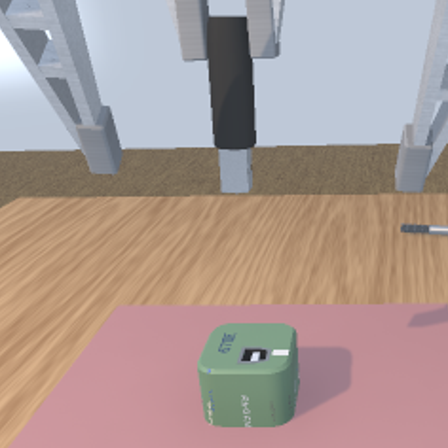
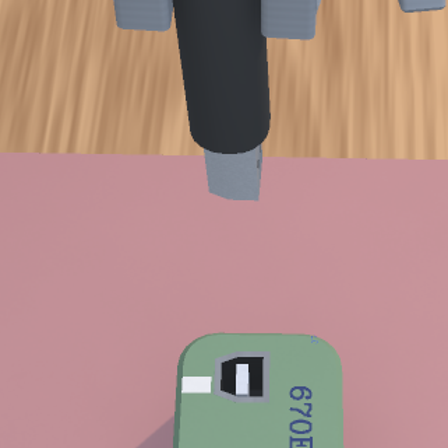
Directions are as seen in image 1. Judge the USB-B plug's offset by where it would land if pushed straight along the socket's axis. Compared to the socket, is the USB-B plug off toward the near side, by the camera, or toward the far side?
Toward the near side, 1.6 mm.
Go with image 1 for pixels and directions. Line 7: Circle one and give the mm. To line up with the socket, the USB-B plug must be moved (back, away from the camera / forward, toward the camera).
Back, away from the camera, 1.6 mm
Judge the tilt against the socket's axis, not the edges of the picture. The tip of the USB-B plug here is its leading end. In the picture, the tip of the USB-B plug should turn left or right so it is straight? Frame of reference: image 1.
right
